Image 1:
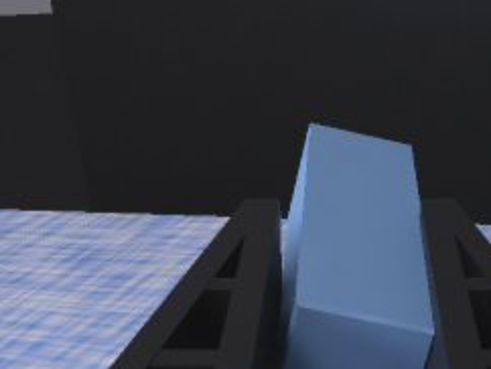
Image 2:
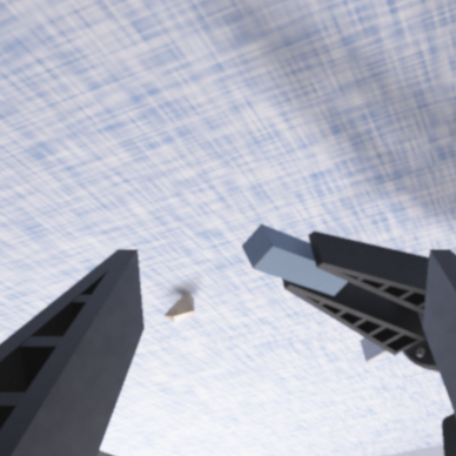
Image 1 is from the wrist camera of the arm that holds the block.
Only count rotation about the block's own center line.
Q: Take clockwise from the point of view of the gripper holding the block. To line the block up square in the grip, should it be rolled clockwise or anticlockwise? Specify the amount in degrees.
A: Anticlockwise, 13°
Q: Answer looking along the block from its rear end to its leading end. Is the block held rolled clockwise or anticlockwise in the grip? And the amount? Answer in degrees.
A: Clockwise, 13°
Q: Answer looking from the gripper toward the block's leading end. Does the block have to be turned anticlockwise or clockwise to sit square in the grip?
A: Anticlockwise
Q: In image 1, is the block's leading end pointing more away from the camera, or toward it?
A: Away
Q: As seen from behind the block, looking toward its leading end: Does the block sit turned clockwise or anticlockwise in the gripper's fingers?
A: Clockwise
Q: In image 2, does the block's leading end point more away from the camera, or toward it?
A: Toward
